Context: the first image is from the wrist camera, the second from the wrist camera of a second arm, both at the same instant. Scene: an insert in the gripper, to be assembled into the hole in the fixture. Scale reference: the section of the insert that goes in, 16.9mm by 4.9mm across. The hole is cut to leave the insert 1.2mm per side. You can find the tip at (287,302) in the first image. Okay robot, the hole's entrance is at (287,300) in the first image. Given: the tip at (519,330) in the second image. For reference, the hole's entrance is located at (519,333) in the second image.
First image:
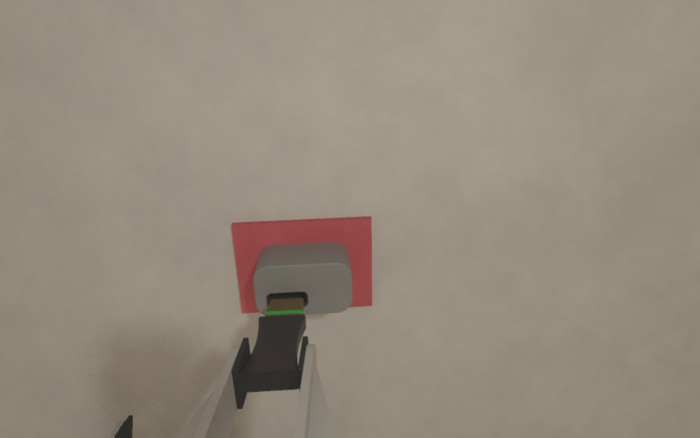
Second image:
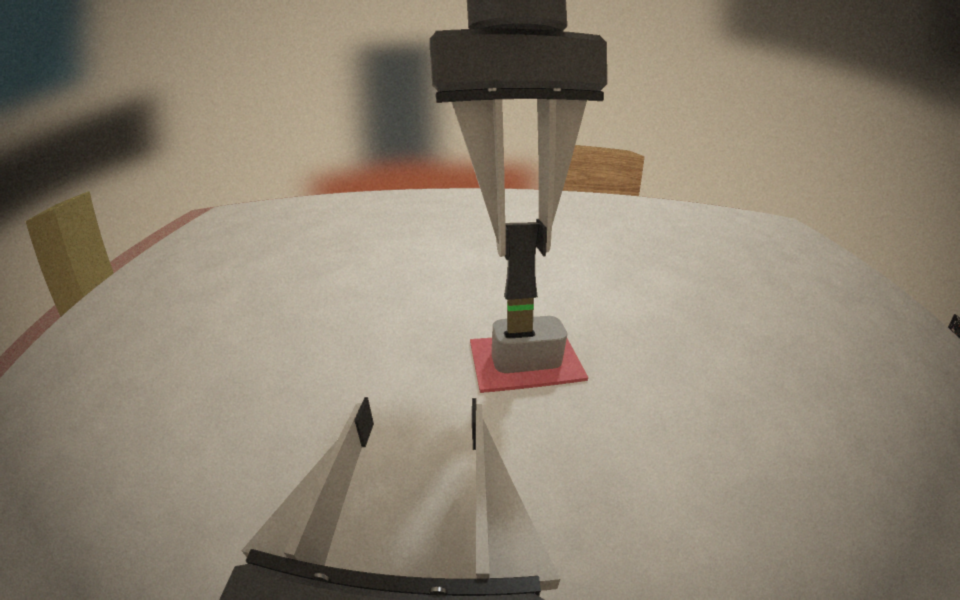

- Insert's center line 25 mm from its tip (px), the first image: (282,324)
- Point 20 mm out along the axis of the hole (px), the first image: (284,322)
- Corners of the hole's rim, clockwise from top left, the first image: (267,295), (305,292), (306,305), (269,307)
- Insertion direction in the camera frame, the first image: [-0.07, -0.34, 0.94]
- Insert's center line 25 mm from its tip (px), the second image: (520,295)
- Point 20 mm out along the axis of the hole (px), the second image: (521,308)
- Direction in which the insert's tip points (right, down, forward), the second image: [0.02, 0.93, 0.36]
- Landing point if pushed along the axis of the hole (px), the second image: (519,333)
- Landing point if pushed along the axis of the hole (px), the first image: (287,300)
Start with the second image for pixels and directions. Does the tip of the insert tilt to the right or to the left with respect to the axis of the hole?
Right
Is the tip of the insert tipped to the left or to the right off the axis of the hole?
Right
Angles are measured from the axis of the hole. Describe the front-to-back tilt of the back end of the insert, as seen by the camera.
Leaning away from the camera
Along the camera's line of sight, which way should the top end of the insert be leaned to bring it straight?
Toward the camera
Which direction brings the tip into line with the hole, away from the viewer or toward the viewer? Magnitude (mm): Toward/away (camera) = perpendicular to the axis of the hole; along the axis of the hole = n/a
0.0 mm
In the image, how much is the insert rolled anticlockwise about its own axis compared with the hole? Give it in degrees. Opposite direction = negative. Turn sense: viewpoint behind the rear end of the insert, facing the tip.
0
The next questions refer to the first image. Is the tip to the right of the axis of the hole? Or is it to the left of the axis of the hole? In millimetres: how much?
0.0 mm
